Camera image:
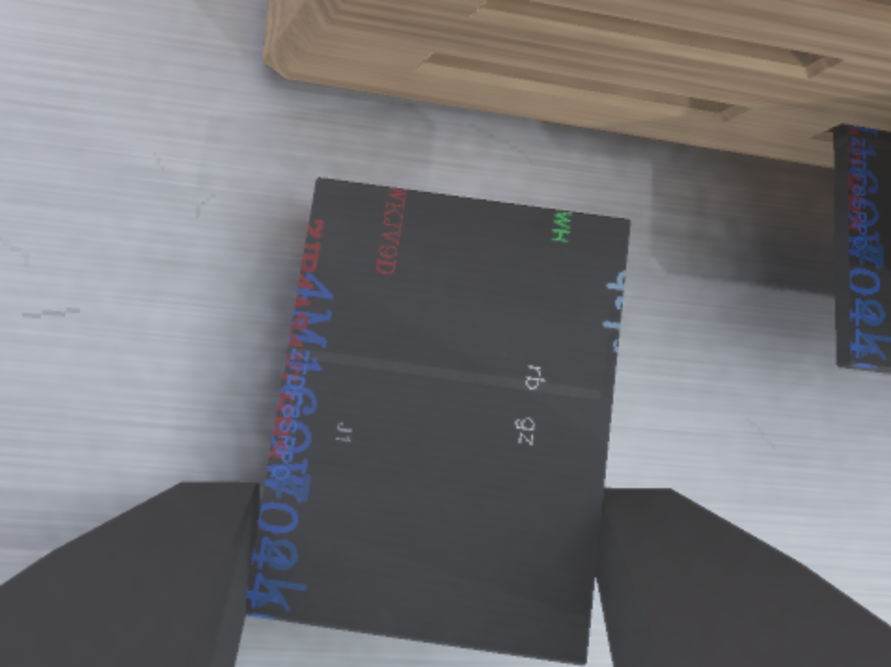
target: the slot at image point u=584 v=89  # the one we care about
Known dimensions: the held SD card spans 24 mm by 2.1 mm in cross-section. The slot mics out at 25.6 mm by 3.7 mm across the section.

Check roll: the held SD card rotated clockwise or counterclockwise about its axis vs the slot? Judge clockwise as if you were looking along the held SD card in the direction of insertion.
counterclockwise
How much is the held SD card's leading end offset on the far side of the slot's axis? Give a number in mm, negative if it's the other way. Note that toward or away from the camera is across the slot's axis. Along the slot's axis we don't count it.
-1.5
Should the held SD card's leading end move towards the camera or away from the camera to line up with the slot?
away
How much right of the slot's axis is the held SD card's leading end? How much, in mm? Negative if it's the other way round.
-8.2
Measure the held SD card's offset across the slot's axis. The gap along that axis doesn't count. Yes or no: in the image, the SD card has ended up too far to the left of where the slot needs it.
Yes
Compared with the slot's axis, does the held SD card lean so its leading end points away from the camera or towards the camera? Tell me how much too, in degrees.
1 degree away
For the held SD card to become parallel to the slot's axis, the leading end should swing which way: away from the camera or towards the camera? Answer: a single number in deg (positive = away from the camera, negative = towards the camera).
-1
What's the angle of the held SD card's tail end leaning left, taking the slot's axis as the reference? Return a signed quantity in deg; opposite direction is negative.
4
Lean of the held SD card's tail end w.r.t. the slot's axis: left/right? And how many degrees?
4 degrees left
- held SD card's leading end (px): (472, 200)
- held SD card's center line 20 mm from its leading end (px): (437, 466)
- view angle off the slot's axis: 72 degrees
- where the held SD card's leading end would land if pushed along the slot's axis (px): (480, 78)
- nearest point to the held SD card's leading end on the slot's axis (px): (579, 211)
